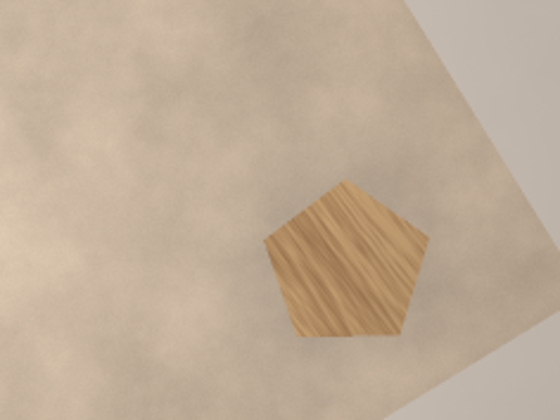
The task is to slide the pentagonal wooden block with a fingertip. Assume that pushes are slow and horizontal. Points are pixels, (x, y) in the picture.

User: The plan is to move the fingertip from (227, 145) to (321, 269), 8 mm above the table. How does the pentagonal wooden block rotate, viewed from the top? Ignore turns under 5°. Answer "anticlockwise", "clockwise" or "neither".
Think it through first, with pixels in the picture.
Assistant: In the picture, it goes mostly down.
The center of mass is at (346, 267).
The push's line passes left of the center of mass.
Pushing down, left of the center of mass, turns it counterclockwise.
Answer: anticlockwise
